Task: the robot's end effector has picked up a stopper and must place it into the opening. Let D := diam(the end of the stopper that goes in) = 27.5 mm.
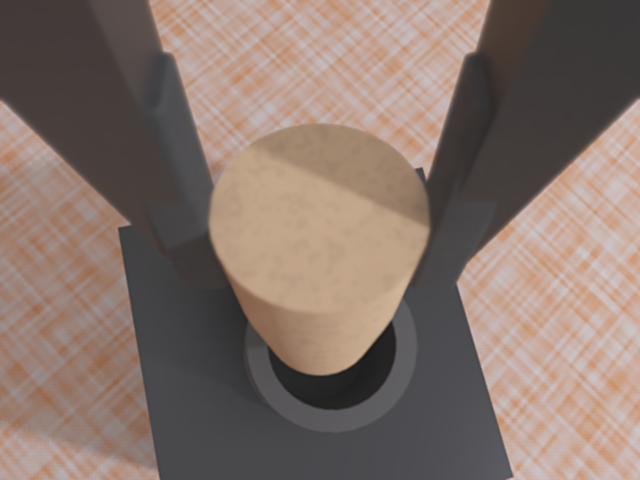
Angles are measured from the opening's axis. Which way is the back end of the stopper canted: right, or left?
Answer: It's canted left.

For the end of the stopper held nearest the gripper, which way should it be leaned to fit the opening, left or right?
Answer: right

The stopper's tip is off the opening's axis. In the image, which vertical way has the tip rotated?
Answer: Down

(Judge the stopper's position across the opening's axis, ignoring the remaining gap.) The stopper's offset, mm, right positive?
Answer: -3.8 mm

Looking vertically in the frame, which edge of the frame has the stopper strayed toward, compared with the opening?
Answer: The top edge
